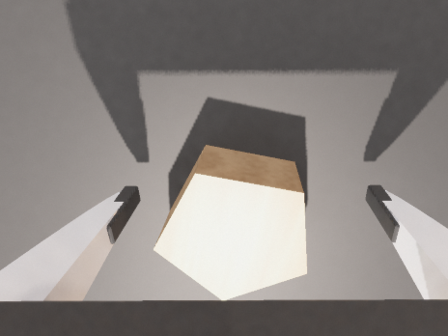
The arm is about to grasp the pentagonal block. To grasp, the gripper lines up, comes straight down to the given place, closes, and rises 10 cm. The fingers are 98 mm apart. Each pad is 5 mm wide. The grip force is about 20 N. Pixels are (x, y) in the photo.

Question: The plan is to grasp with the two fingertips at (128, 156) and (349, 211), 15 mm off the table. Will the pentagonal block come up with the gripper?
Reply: Yes
